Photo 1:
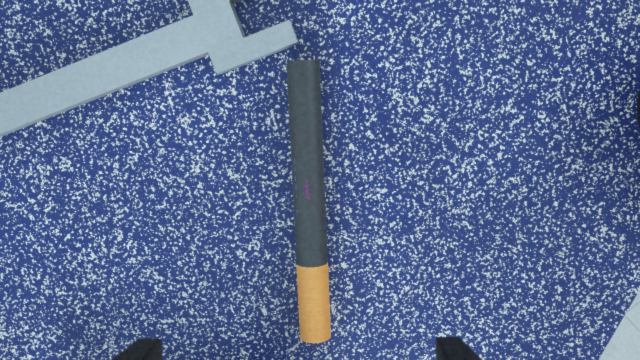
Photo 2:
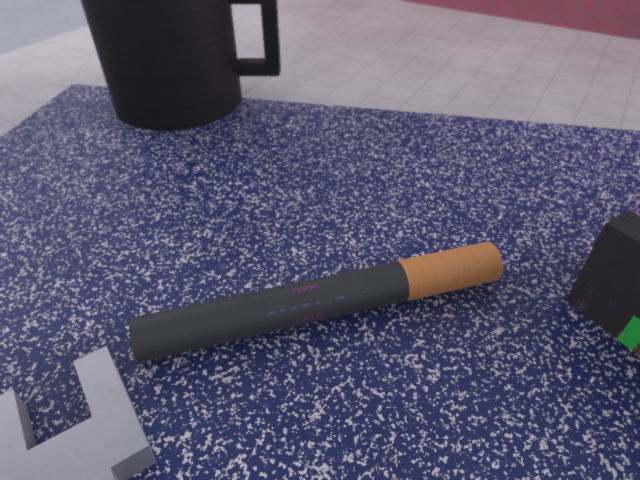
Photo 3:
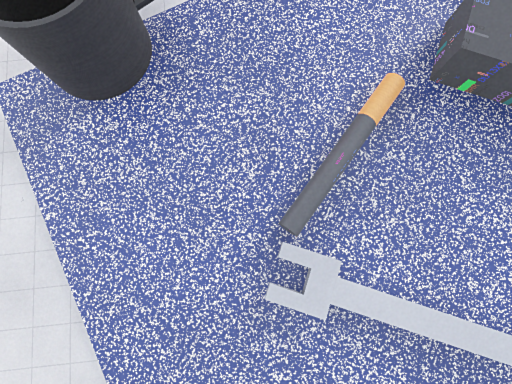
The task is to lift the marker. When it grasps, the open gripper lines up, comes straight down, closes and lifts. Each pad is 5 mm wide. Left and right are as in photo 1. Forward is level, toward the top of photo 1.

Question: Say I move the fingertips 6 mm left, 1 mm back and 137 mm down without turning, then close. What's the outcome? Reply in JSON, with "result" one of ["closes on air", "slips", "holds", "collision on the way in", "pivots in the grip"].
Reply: {"result": "closes on air"}

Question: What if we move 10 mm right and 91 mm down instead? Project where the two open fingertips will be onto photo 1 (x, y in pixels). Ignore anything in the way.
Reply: (262, 238) and (421, 236)

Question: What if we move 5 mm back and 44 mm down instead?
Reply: (208, 294) and (409, 292)
